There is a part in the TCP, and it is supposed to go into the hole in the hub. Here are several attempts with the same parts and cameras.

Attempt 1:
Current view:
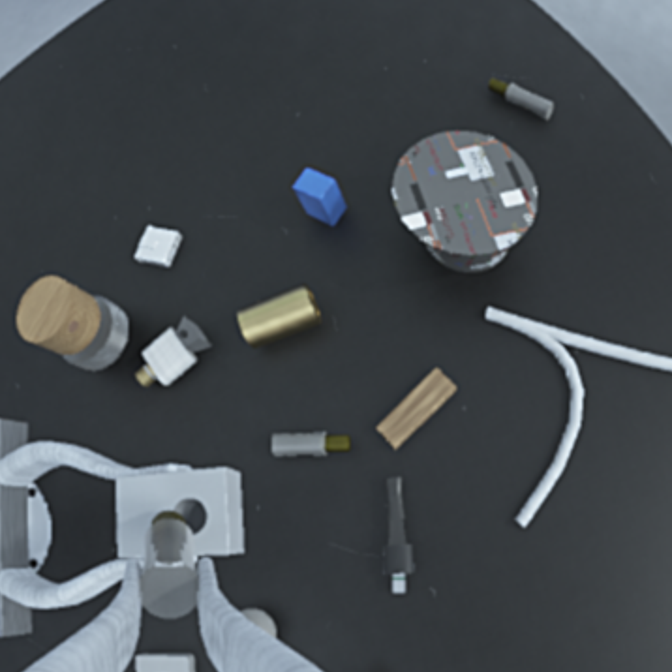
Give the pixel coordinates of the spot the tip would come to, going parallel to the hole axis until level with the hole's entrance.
(173, 526)
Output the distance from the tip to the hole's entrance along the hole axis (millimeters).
3.9

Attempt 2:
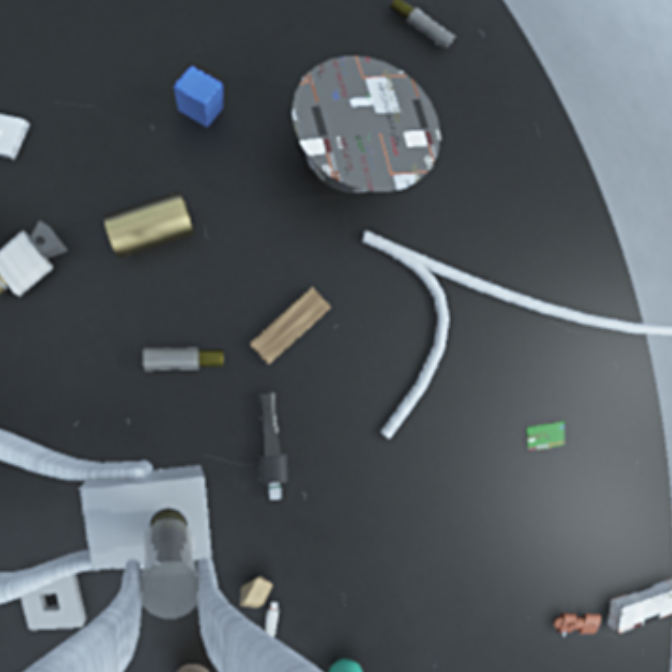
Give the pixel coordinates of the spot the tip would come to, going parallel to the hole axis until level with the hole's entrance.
(168, 526)
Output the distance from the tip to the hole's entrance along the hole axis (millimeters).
0.2

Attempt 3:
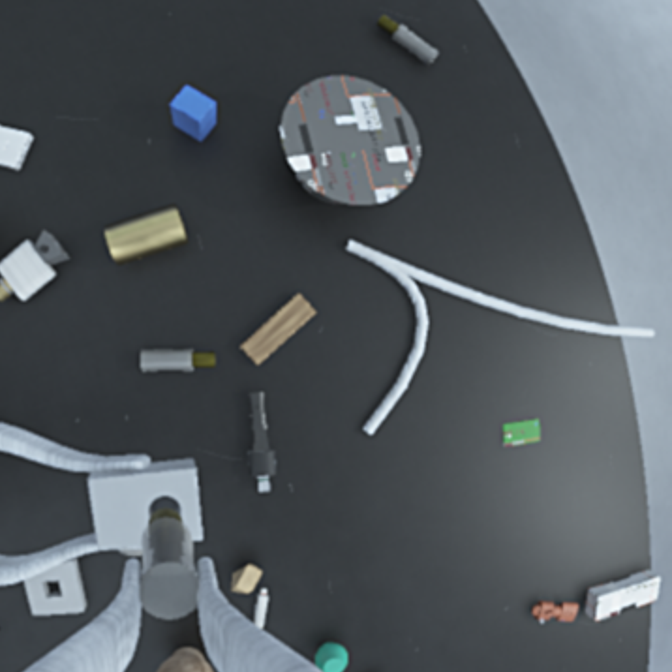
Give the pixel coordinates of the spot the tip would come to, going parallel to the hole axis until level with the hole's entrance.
(164, 502)
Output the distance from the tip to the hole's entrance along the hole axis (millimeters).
24.8

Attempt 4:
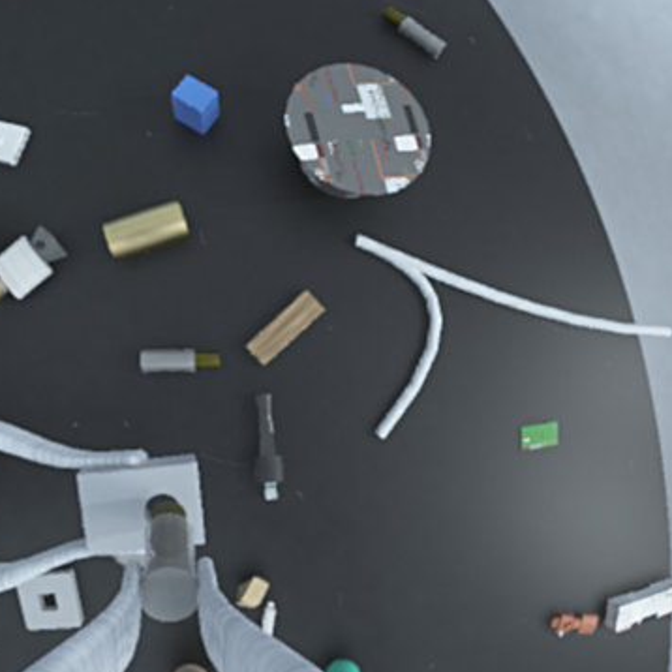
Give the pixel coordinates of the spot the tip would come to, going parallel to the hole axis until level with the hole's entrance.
(168, 511)
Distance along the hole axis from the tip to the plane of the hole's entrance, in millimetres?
Hard to tell when looking along the axis: about 0 to 18 mm. A look from the side would settle it.

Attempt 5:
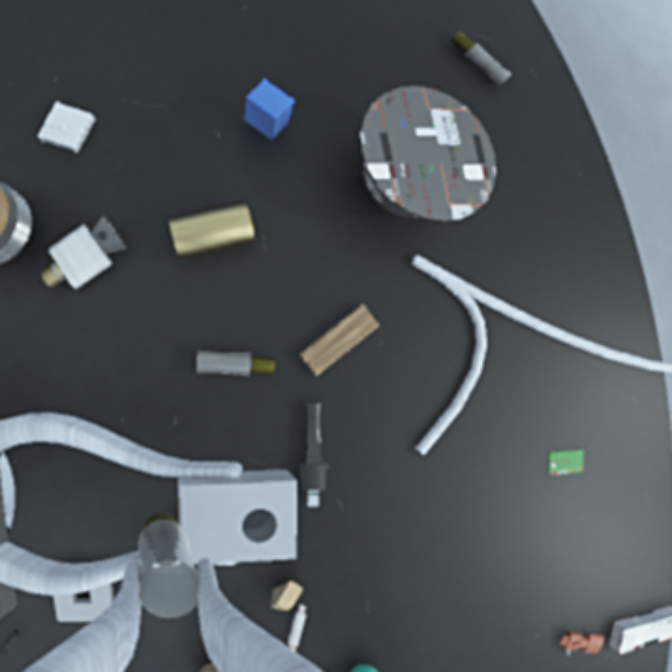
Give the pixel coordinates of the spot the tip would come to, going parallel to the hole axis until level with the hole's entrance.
(161, 521)
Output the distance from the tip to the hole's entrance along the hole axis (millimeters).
6.8

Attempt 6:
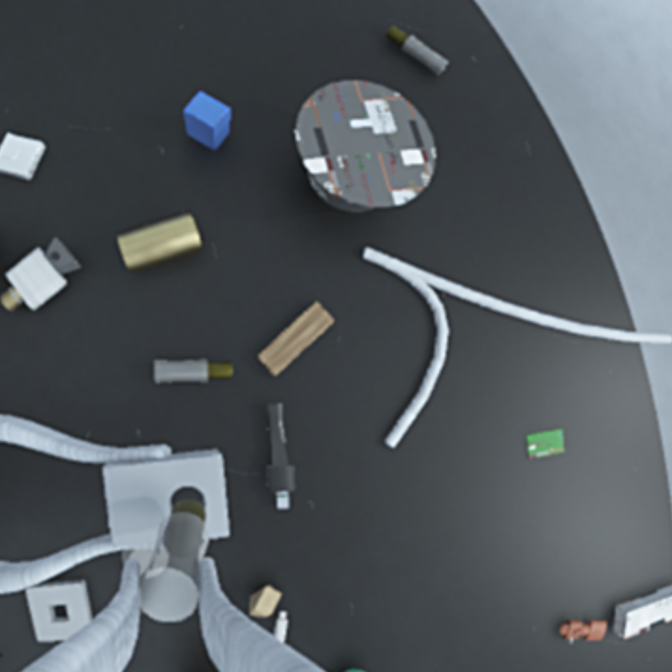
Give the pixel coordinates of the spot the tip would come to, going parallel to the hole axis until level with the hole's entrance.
(187, 509)
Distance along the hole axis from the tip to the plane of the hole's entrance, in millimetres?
Hard to tell when looking along the axis: about 2 to 20 mm. A look from the side would settle it.

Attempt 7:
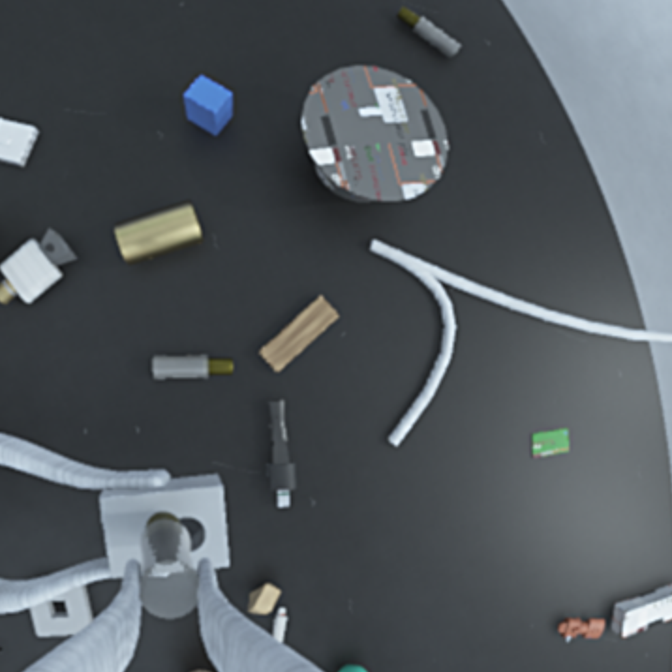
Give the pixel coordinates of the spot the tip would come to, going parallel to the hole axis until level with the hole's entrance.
(163, 527)
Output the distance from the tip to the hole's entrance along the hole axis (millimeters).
0.8
